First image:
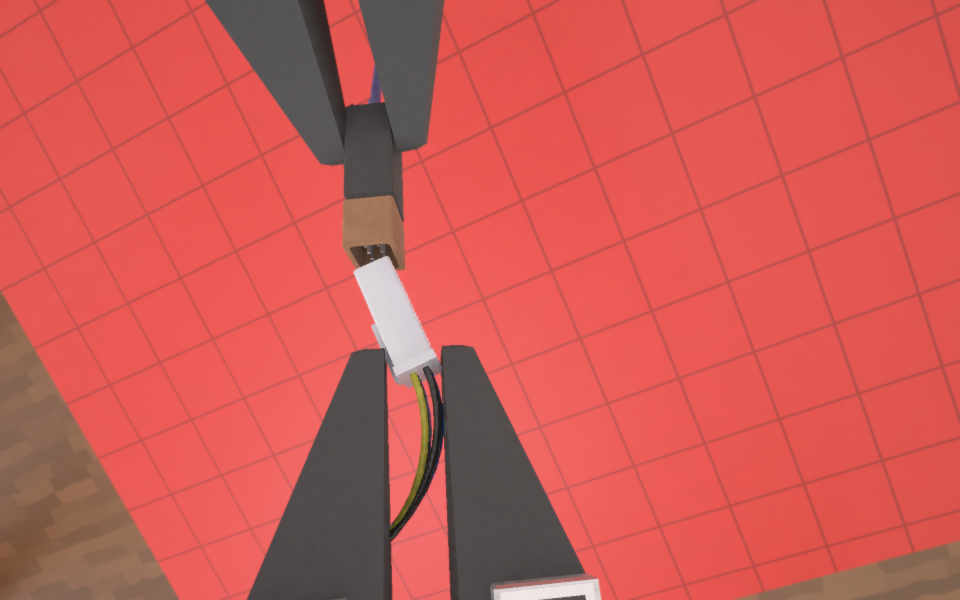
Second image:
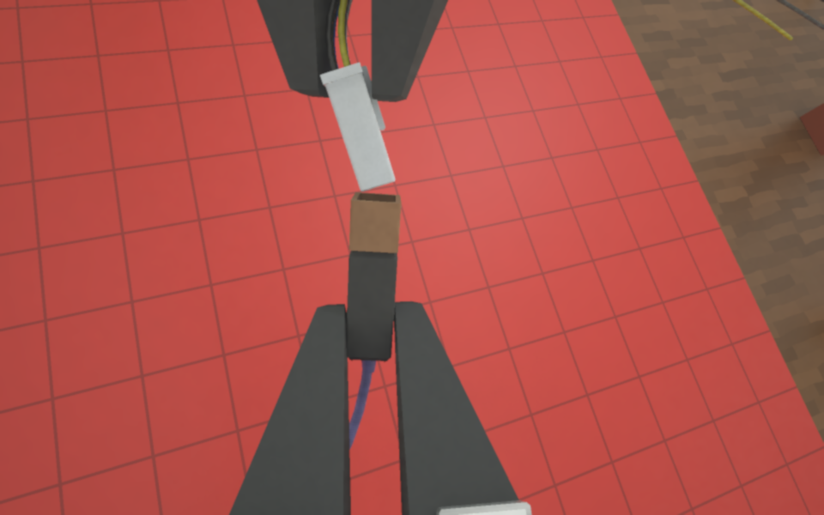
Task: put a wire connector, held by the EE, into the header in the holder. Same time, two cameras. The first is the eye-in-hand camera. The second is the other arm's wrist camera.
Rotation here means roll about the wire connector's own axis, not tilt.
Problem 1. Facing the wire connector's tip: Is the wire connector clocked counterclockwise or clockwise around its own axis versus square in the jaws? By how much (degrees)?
Clockwise, 10°
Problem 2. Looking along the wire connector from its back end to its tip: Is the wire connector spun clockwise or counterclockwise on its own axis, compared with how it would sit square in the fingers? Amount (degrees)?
Counterclockwise, 10°
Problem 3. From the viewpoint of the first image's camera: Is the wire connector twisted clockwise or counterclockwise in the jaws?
Counterclockwise
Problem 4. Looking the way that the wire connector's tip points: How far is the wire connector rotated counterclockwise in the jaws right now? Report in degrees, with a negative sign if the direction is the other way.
+10
